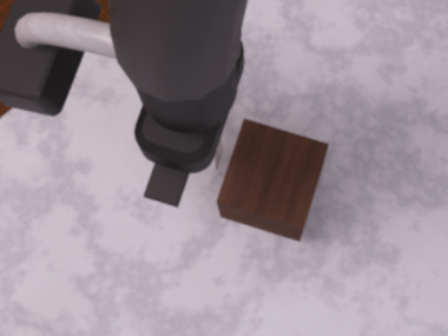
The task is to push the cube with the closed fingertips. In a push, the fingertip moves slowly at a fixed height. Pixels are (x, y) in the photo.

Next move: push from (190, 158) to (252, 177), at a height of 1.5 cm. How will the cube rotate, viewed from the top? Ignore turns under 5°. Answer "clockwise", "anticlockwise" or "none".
none
